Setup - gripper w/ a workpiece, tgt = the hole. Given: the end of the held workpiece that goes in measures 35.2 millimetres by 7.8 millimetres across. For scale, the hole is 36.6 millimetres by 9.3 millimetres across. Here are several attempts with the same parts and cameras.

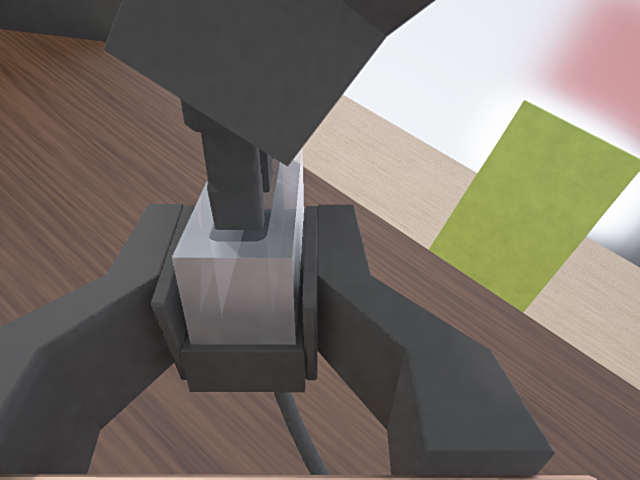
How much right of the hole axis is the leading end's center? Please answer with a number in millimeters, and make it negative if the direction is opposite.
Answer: 0.0
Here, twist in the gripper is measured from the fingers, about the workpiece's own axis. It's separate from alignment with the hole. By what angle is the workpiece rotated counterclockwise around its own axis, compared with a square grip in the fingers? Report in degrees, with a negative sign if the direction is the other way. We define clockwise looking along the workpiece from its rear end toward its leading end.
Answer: 0.0
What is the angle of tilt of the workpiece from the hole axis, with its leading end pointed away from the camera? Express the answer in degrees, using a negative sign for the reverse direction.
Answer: 0.0
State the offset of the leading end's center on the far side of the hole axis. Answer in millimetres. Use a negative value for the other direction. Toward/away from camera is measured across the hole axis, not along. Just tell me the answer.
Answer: 0.0
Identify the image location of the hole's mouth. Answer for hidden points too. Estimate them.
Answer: (251, 187)
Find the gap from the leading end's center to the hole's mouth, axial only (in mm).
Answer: 0.6 mm

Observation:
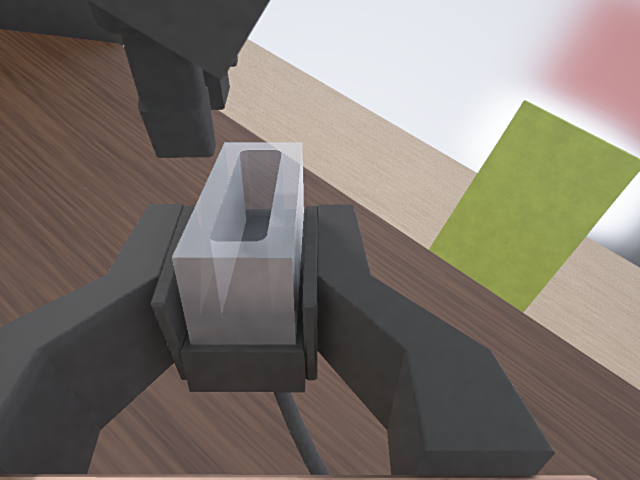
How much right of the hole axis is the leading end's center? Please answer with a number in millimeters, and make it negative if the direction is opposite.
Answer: -6.4
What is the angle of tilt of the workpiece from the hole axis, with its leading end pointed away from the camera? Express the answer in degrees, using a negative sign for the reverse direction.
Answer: 10.6
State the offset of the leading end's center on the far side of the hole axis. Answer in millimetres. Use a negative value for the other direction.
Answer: -3.7
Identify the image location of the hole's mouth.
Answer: (251, 187)
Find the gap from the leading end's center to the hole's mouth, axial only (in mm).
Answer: 18.0 mm

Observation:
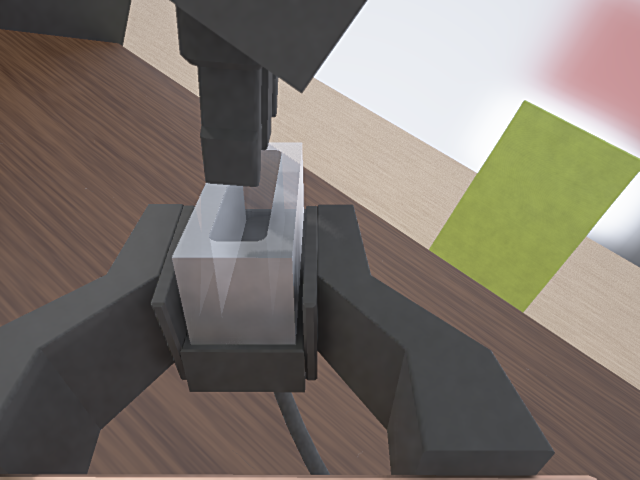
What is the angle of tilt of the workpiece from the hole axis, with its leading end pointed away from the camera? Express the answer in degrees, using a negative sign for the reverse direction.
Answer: 2.4
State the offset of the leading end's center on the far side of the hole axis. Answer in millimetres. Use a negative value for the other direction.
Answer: -2.3
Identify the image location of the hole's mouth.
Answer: (251, 187)
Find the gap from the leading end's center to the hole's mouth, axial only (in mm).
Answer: 10.1 mm

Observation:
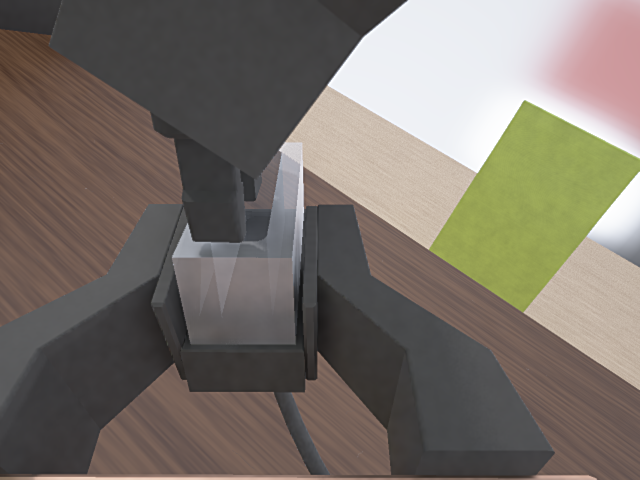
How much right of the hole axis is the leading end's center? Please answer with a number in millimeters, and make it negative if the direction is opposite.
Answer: -2.6
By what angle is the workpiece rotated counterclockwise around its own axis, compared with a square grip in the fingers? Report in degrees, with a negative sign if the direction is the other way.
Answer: 0.0
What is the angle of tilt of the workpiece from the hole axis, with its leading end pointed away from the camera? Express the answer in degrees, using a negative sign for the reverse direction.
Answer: 0.0
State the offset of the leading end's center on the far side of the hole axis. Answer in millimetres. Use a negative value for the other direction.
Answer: -5.0
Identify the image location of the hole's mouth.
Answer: (251, 187)
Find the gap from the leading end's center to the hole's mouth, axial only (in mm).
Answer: 1.8 mm
